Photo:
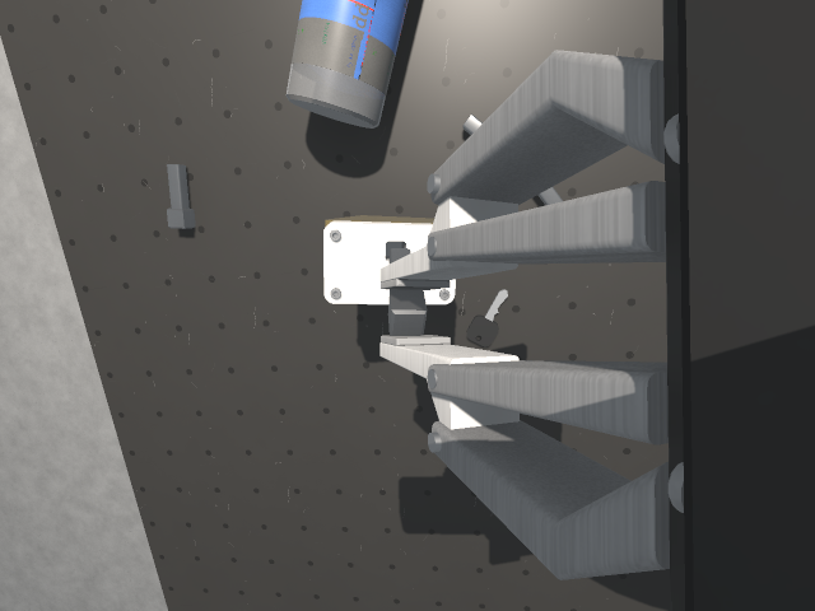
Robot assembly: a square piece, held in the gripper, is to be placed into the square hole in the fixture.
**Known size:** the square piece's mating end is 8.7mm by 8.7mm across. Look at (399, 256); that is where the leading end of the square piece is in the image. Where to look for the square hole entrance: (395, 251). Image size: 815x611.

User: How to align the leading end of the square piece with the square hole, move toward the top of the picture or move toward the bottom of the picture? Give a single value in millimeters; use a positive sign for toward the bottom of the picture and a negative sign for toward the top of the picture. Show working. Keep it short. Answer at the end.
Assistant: Tip at (399, 256), square hole at (395, 251)
Gap along the axis ≈ 16.4 mm
Pushed straight in, it lands at (395, 251)
Its miss has a component of 0.4 px toward the bottom of the picture
Scale that way ≈ 2.15 px/mm
Offset = 0.4 / 2.15 = 0.2 mm
So: -0.2
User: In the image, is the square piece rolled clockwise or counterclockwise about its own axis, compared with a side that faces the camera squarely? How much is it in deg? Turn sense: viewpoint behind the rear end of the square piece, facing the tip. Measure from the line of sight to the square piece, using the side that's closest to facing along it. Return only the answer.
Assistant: 10 degrees clockwise
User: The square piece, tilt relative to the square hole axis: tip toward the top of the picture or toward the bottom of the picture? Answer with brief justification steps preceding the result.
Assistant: Tip at (399, 256)
30 mm back along its center line: (405, 301)
If it were straight, that would be at (408, 268)
The difference has a component of 35.1 px toward the bottom of the picture
At about 2.69 px/mm, that's 35.1 / 2.69 = 13.0 mm
Its rear end leans asin(13.0 / 30) = 26° that way, so its tip points toward the top of the picture
So: Up
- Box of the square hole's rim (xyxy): [385, 240, 406, 261]
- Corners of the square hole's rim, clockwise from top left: (385, 240), (406, 241), (405, 261), (385, 261)
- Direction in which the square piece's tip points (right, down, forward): [-0.09, -0.65, 0.76]
